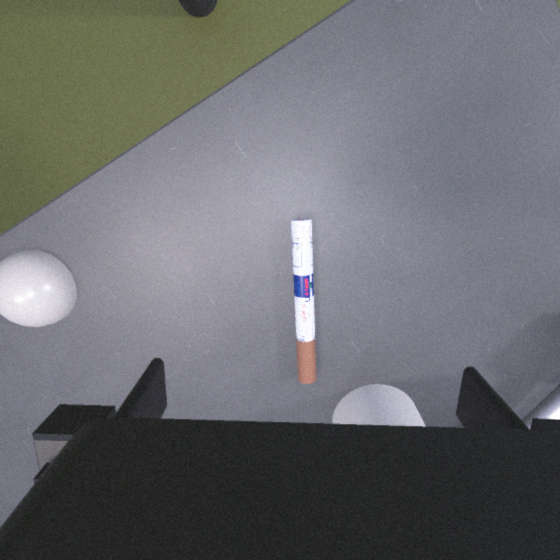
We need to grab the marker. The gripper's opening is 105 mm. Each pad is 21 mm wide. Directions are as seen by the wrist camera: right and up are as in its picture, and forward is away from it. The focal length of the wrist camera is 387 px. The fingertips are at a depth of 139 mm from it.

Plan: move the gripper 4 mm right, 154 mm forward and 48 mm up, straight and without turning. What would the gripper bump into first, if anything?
Nothing

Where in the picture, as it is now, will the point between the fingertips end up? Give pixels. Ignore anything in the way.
(299, 268)

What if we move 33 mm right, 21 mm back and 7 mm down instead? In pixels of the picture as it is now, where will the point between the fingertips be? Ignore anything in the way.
(425, 428)

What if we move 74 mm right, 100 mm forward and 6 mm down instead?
(418, 353)

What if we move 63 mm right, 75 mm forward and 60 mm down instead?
(415, 459)

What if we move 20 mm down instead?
(311, 442)
